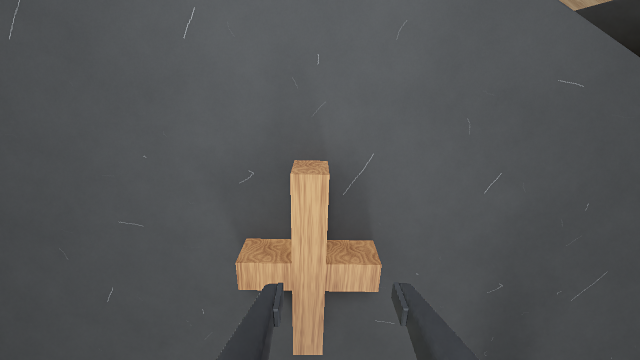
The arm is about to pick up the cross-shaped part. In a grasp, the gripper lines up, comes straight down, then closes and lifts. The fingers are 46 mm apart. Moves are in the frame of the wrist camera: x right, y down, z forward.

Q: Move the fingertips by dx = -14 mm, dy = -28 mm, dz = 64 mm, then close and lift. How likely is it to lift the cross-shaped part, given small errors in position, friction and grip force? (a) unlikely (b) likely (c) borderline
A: c

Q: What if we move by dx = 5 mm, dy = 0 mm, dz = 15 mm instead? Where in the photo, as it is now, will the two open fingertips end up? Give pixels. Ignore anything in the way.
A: [298, 277] and [394, 276]

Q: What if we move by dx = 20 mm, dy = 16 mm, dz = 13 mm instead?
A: [328, 311] and [425, 311]
